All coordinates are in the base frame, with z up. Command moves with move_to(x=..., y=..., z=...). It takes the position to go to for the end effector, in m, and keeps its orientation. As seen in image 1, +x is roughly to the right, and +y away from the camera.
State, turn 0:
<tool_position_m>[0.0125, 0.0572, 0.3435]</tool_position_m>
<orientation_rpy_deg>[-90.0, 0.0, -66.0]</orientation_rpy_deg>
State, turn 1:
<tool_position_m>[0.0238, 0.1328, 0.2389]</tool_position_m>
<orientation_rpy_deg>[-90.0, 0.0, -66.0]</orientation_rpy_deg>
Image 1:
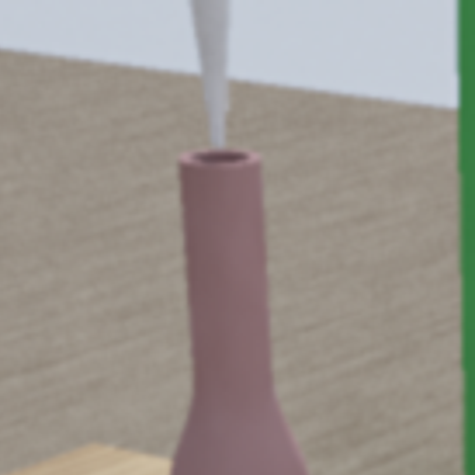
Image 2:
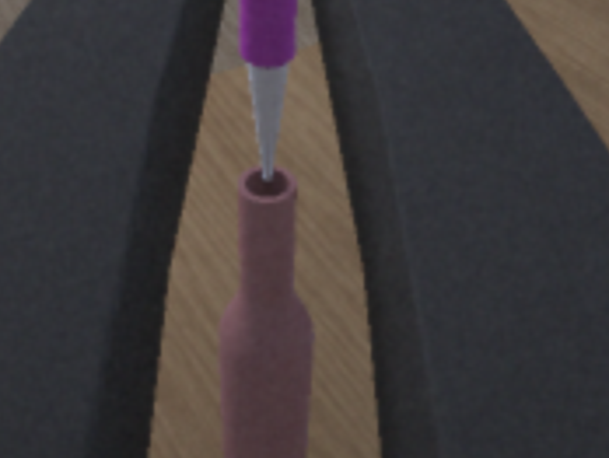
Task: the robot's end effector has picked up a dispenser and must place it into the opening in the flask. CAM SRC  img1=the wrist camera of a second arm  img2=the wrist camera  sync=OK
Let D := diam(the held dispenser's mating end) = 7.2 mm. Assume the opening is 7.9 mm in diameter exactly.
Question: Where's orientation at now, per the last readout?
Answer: [-90.0, 0.0, -66.0]

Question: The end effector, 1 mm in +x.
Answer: move_to(x=0.0248, y=0.1328, z=0.2389)

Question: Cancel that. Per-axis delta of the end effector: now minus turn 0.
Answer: [0.0113, 0.0756, -0.1046]
